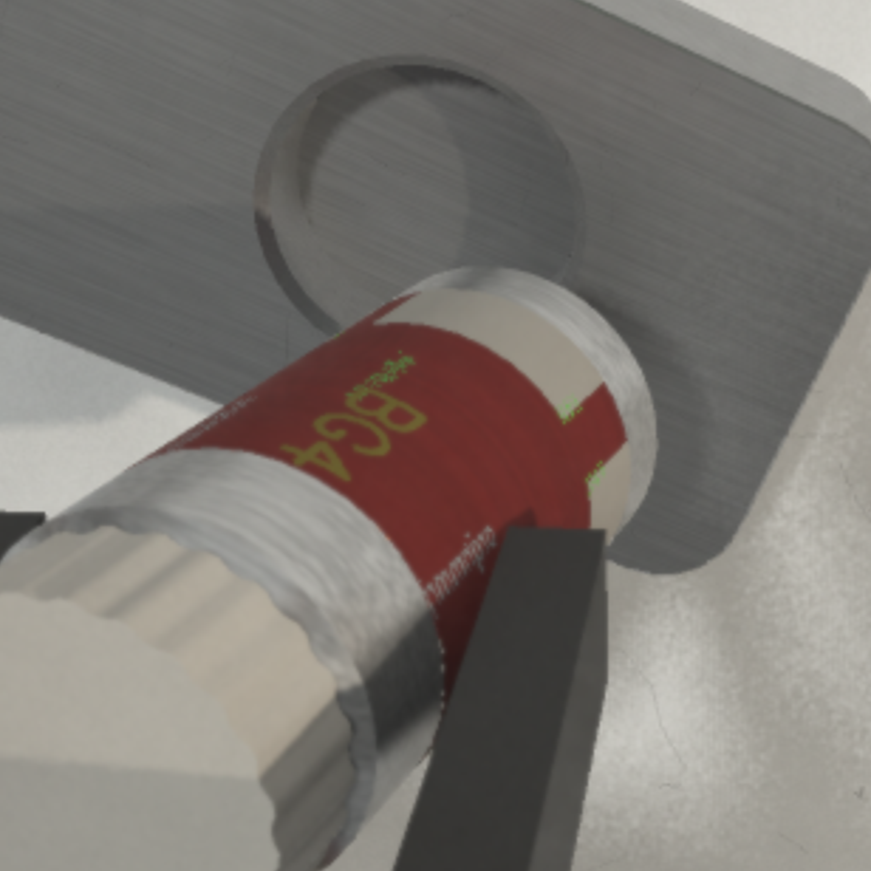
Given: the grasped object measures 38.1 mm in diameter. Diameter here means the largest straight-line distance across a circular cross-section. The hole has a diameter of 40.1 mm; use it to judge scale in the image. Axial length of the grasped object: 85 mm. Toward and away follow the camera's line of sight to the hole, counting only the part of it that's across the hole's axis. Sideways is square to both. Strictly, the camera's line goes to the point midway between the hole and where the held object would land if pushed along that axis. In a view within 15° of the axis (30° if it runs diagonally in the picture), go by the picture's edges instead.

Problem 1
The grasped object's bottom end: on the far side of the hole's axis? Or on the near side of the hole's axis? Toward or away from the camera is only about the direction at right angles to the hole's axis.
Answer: Far side

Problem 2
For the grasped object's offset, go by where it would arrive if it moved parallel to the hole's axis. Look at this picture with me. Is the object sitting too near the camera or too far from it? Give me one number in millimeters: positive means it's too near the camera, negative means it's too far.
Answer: -5.7 mm

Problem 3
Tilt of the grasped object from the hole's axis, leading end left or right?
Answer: Right

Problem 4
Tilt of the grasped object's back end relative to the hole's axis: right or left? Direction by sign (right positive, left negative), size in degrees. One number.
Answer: -14

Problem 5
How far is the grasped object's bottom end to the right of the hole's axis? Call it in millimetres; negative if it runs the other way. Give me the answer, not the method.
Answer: 20.9

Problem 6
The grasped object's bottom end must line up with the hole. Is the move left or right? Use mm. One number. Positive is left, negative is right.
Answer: 20.9
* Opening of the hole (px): (421, 217)
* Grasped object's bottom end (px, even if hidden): (512, 413)
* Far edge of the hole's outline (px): (360, 341)
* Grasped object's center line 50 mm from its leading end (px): (298, 599)
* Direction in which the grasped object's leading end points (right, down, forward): [0.22, -0.34, 0.91]
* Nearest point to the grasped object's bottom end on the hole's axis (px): (369, 295)
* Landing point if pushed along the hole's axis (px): (546, 324)
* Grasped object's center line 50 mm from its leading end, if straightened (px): (434, 618)
